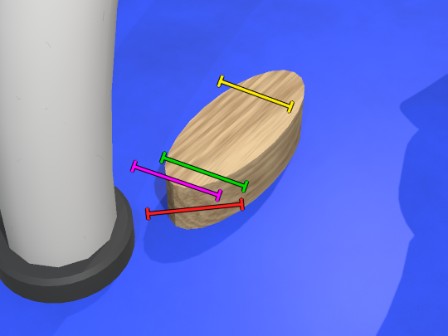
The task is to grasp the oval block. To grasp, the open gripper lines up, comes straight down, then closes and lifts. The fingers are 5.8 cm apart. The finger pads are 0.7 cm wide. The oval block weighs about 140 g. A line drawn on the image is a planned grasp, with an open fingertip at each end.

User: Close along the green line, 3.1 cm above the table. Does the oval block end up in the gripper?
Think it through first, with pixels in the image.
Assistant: Open fingertips: [163, 157] and [245, 186]
Way in: clear.
The fingers overlap it by 0.8 cm from their tips.
Width at the pads: 4.6 cm
Once gripped, the pads press on it about 20° from head-on.
Weight: about 140 g
Center of mass: [238, 145], 4.3 cm horizontally from the middle of where it's gripped
The pads can hold that.
Answer: Yes.
